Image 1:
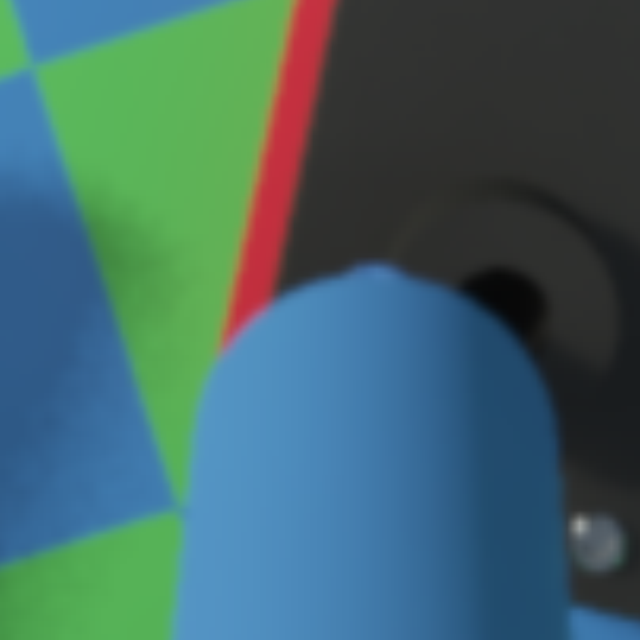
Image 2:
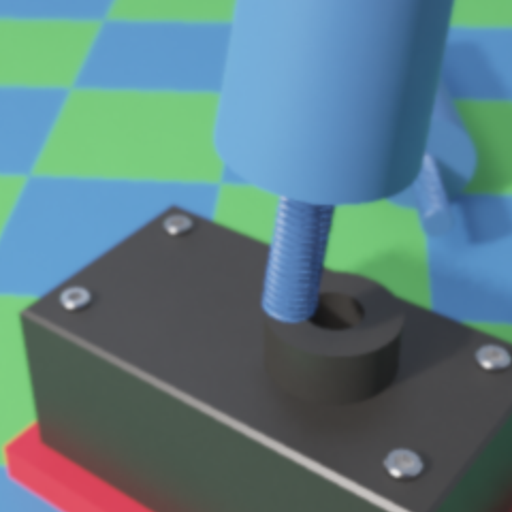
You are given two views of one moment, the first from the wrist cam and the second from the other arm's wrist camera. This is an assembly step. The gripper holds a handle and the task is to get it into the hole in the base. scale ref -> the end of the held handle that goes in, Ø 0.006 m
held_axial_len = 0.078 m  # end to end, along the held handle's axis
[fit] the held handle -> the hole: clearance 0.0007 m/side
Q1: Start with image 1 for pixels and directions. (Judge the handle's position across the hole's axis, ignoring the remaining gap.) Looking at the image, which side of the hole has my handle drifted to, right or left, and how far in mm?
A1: Left, 8.4 mm
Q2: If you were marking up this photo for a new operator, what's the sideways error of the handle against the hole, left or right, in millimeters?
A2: Left, 8.4 mm
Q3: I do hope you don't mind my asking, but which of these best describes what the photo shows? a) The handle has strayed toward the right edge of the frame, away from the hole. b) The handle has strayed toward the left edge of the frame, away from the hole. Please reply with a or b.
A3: b
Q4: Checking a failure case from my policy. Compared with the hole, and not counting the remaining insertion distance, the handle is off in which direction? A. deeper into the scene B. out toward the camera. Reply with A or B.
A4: B
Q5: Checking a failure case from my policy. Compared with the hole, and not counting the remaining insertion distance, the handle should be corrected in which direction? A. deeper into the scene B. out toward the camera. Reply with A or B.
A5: A
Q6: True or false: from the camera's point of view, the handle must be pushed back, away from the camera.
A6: True
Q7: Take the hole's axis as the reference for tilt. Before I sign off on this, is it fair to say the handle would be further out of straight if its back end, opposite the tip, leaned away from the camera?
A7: Yes
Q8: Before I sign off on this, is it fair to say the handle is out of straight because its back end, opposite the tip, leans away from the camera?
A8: Yes
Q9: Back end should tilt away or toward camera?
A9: toward
